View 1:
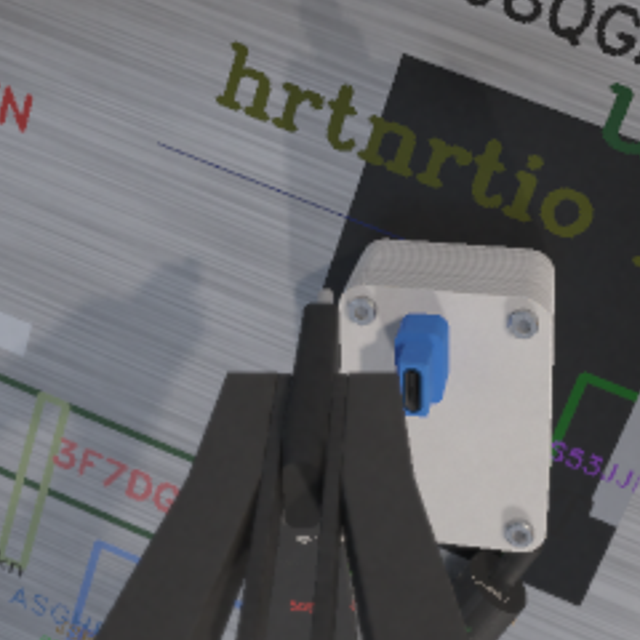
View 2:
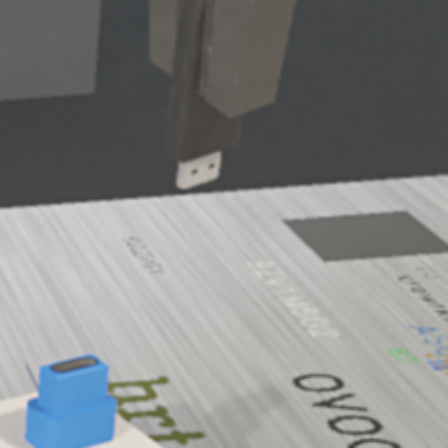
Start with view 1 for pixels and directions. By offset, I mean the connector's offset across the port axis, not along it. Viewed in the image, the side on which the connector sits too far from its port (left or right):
Left
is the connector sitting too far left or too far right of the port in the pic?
too far left
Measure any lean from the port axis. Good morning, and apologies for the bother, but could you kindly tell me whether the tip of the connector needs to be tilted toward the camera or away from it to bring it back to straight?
Away
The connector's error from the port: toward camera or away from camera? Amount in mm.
Toward camera, 25.8 mm.
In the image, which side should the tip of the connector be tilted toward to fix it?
Right
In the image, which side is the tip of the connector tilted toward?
Left
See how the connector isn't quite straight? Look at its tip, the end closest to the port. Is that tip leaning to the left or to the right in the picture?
Left
